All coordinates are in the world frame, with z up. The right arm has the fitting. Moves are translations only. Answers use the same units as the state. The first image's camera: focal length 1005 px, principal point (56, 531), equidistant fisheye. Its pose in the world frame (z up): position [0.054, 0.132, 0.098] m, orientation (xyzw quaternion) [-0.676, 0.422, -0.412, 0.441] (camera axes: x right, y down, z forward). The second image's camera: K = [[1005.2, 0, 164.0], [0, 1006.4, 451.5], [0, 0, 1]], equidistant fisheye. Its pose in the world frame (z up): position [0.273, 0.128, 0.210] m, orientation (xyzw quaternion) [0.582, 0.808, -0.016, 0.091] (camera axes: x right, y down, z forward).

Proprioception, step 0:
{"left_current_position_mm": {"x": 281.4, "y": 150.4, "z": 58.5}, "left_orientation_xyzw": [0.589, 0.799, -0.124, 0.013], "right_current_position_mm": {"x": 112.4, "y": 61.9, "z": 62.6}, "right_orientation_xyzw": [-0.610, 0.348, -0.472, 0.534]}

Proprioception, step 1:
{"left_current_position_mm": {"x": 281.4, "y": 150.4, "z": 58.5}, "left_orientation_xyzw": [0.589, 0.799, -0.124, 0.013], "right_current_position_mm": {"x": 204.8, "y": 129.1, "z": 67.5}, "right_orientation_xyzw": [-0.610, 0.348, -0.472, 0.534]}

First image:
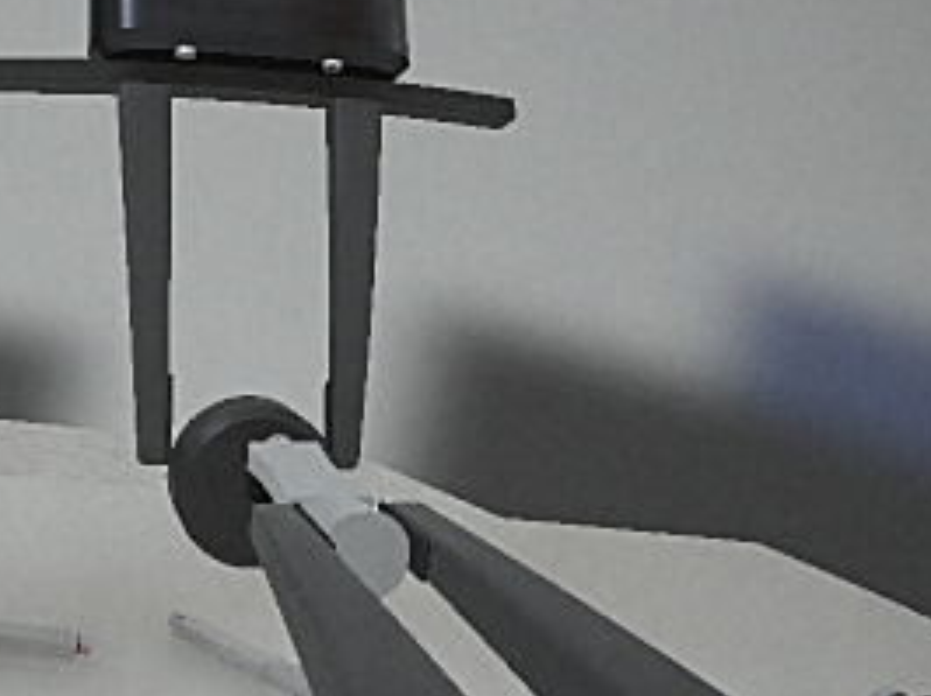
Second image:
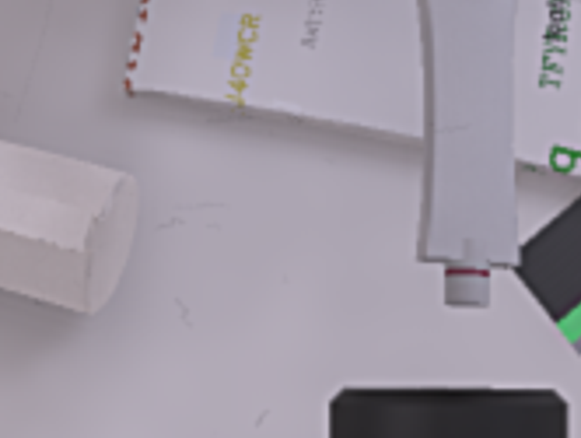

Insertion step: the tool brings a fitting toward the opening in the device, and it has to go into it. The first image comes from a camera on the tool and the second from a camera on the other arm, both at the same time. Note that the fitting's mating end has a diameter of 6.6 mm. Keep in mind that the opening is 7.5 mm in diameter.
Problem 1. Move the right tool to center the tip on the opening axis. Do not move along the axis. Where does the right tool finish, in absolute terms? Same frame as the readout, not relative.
{"x": 205.7, "y": 127.1, "z": 56.6}

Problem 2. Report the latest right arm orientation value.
[-0.610, 0.348, -0.472, 0.534]

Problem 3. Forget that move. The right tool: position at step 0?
{"x": 112.4, "y": 61.9, "z": 62.6}

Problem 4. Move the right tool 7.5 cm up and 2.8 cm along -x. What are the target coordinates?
{"x": 176.8, "y": 129.1, "z": 142.5}
